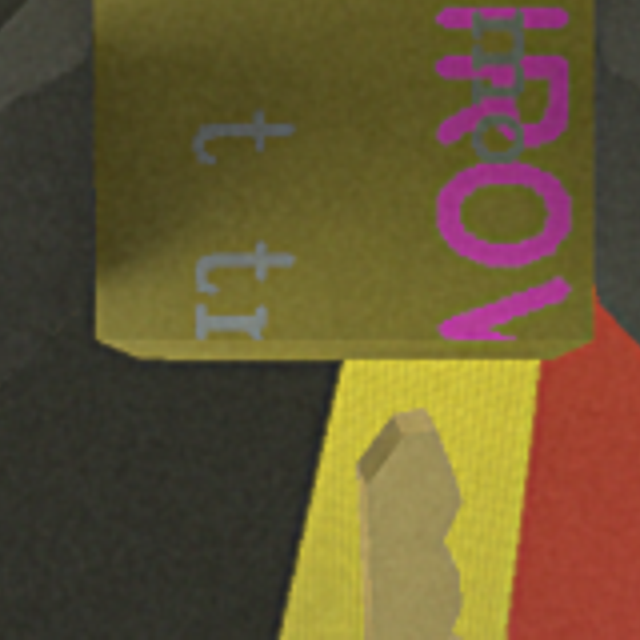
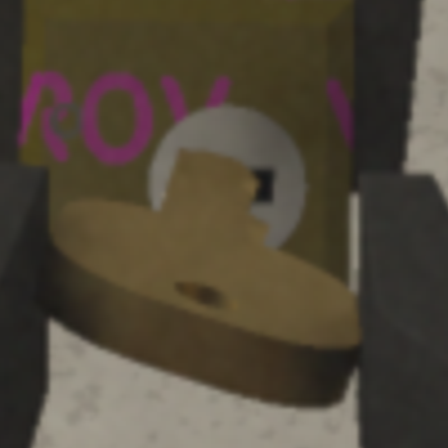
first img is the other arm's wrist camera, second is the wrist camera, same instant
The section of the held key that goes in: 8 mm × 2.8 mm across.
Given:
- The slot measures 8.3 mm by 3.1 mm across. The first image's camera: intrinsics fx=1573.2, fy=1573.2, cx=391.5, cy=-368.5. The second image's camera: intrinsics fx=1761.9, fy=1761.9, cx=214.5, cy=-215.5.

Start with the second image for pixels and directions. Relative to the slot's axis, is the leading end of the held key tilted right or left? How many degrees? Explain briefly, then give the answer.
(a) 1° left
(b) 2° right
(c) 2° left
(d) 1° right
Leading end at (221, 171)
30 mm back along its center line: (206, 266)
If it were straight, that would be at (190, 232)
The difference has a component of 15.5 px right
At about 14.94 px/mm, that's 15.5 / 14.94 = 1.0 mm
Its rear end leans asin(1.0 / 30) = 2° that way, so its leading end points left
Final answer: c

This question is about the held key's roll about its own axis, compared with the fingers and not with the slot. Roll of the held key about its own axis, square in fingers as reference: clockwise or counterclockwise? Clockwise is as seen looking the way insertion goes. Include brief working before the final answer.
Across its leading end, its midline runs from (207, 167) to (235, 176)
Square in the fingers, that would run from (207, 171) to (235, 172)
So it's rolled about 17° clockwise
Final answer: Clockwise

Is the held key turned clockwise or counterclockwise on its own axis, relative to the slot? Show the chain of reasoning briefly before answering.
Across its leading end, its midline runs from (207, 167) to (235, 176)
Matched to the slot, that would run from (207, 171) to (235, 172)
So it's rolled about 17° clockwise
Final answer: Clockwise

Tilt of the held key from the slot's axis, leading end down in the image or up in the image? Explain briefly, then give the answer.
Leading end at (221, 171)
30 mm back along its center line: (206, 266)
If it were straight, that would be at (190, 232)
The difference has a component of 34.7 px down in the image
At about 15.26 px/mm, that's 34.7 / 15.26 = 2.3 mm
Its rear end leans asin(2.3 / 30) = 4° that way, so its leading end points up in the image
Final answer: Up

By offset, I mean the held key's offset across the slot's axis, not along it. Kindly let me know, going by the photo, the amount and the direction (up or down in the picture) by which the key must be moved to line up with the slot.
Down, 2.5 mm

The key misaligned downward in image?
No

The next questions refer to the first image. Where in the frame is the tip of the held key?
(414, 421)

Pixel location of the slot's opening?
(412, 261)

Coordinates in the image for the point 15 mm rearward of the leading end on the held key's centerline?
(423, 621)

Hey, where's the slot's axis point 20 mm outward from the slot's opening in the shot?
(413, 537)

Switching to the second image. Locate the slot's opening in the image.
(227, 184)

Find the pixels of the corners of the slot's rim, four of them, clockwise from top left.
(181, 166), (274, 168), (274, 204), (180, 201)

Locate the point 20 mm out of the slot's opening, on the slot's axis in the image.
(210, 221)

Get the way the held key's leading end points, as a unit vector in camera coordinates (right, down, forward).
[0.04, 0.01, 1.00]

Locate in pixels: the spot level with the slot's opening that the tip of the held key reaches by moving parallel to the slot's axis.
(229, 156)

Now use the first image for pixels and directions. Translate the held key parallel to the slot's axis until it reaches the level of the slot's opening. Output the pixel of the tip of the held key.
(413, 276)
